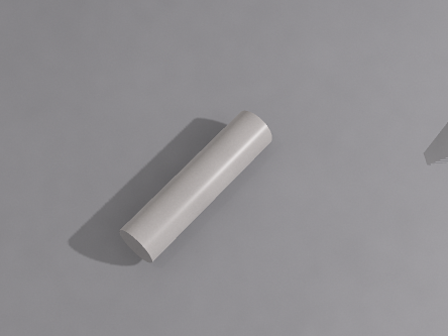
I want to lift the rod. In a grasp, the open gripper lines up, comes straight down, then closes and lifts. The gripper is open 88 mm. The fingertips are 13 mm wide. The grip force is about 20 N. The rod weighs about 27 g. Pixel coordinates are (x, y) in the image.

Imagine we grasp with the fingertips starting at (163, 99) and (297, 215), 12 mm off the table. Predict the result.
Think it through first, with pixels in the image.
Way in: clear.
The fingers overlap it by 9 mm from their tips.
Width at the pads: 20 mm
Once gripped, the pads press on it about 5° from head-on.
Weight: about 27 g
Center of mass: (197, 185), 21 mm horizontally from the middle of where it's gripped
The pads can hold that.
Answer: It's held firmly, and lifts cleanly.
